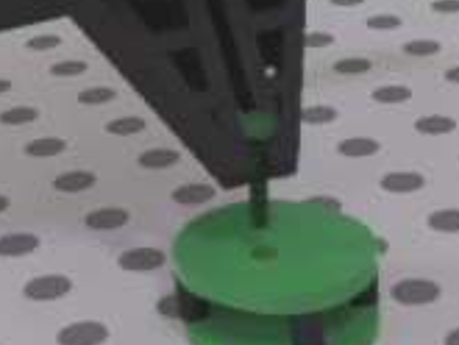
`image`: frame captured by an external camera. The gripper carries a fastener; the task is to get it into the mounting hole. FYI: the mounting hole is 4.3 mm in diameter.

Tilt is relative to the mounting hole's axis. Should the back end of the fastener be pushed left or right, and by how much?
Left, 3°
